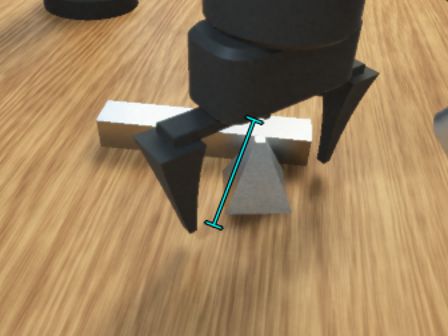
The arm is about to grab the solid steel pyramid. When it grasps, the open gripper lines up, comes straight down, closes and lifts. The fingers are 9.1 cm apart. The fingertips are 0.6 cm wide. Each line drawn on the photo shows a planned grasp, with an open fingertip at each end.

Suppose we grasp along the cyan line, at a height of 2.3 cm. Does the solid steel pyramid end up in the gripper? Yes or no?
No
